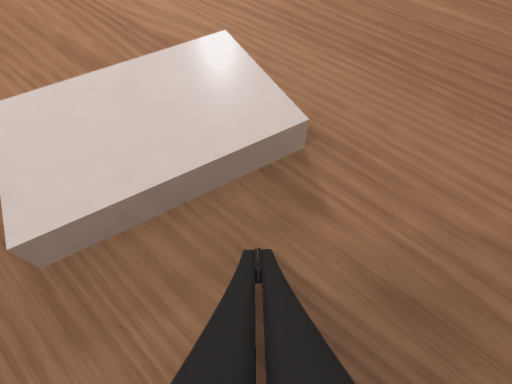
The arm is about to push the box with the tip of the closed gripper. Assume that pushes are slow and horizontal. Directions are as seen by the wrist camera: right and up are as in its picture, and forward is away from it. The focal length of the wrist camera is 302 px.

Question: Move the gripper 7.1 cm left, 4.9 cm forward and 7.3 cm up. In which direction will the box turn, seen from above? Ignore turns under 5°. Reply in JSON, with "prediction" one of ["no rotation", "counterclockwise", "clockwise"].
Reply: {"prediction": "no rotation"}

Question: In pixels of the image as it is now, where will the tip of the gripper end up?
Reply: (153, 132)
